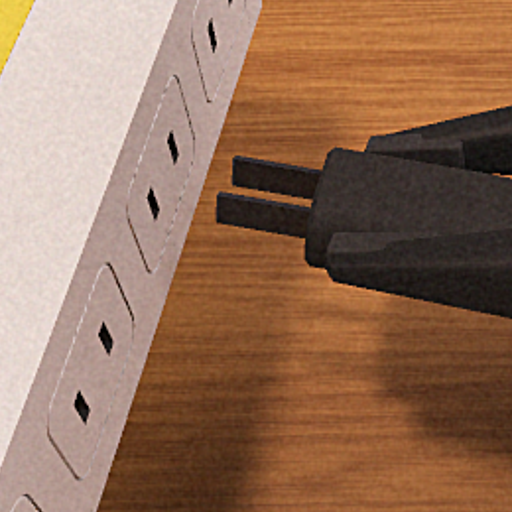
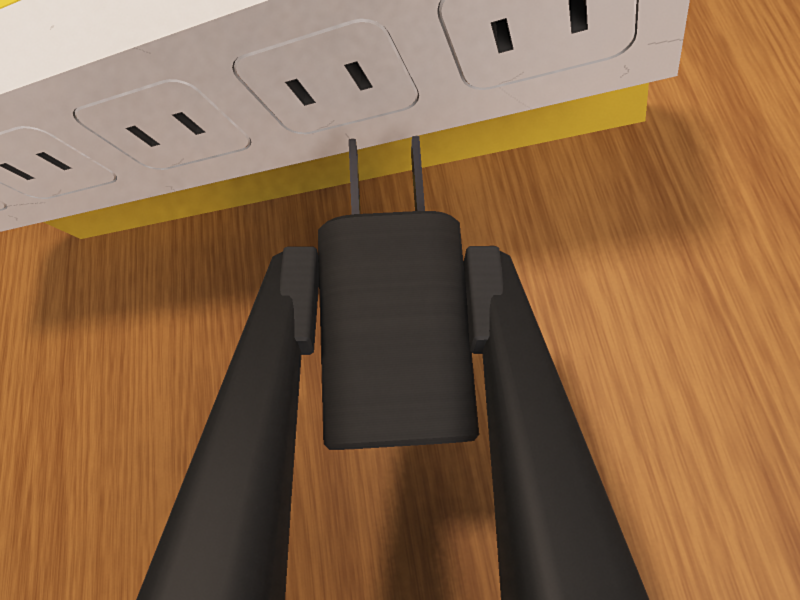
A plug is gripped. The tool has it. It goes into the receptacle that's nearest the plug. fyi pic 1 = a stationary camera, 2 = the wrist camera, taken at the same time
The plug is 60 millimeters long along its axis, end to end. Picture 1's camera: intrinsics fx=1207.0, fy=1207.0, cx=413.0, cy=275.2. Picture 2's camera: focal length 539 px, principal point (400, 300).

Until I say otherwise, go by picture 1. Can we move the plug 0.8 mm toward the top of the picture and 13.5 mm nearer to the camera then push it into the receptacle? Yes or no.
No. Tilt the plug's rear end 2 degrees toward the top of the picture and 5 degrees nearer to the camera, pivoting on its leading end. Twist it 21 degrees anticlockwise, as seen from its rear end. Then make that move, and push it straight in.
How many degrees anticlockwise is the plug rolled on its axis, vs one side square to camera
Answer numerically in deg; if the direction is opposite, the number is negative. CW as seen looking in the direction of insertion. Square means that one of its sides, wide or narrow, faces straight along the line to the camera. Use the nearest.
36
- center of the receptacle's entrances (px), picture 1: (163, 175)
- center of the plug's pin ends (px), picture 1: (224, 188)
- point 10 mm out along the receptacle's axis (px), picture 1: (217, 183)
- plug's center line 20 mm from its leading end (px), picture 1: (327, 206)
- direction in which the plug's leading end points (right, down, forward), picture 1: [-0.98, -0.17, 0.01]
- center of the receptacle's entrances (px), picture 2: (329, 84)
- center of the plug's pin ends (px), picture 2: (384, 144)
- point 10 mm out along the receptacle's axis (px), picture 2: (327, 128)
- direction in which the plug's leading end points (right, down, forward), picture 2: [-0.06, -0.97, 0.23]
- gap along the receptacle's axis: 7.8 mm
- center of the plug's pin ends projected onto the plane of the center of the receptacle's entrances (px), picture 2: (384, 112)
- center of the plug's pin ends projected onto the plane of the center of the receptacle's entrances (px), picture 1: (185, 182)
